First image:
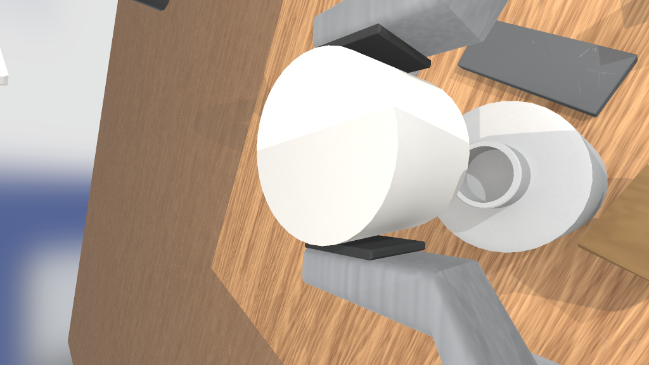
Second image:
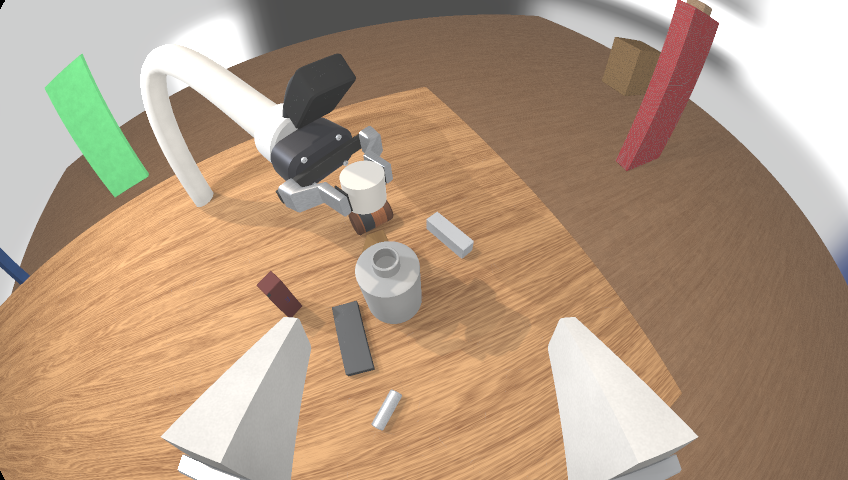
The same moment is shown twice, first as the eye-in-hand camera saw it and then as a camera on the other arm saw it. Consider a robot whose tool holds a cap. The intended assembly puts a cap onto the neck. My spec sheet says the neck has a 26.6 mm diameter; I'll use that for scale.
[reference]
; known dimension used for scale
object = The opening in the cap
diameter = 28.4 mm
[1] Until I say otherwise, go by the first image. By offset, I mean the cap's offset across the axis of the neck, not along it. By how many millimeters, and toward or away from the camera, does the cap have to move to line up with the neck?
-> 6.8 mm away from the camera.
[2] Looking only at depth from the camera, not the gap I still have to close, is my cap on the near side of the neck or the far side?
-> It's on the near side.
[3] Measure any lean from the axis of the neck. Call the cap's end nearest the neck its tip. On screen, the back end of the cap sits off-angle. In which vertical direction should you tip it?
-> Up
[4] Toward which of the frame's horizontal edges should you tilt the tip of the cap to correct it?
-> Toward the bottom edge
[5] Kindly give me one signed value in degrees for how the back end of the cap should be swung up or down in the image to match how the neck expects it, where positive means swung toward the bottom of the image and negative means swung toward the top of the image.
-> -2.9°
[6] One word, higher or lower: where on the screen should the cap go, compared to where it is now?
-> lower
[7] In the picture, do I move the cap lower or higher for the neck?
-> Move it lower in the picture.
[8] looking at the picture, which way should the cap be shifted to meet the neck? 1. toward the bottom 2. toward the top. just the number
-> 1
